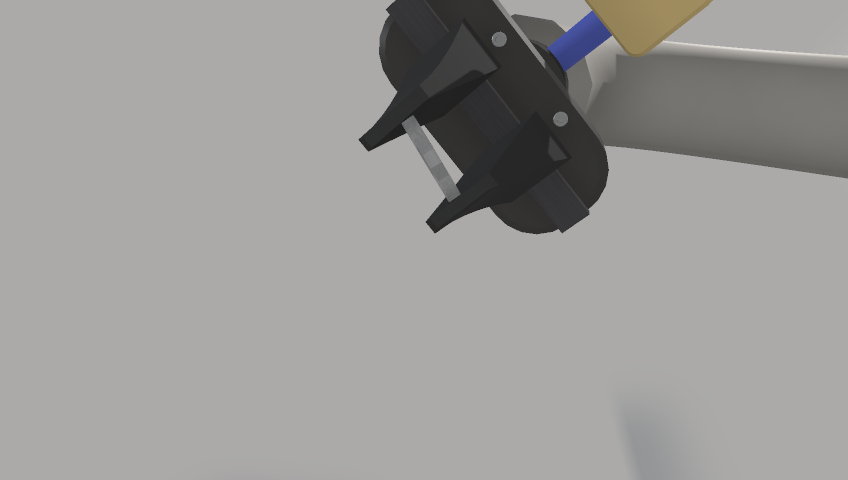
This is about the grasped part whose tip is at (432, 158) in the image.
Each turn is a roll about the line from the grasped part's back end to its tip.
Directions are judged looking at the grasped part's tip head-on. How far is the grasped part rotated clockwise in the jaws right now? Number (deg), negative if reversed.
8
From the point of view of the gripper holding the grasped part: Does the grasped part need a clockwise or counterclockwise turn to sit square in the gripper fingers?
clockwise
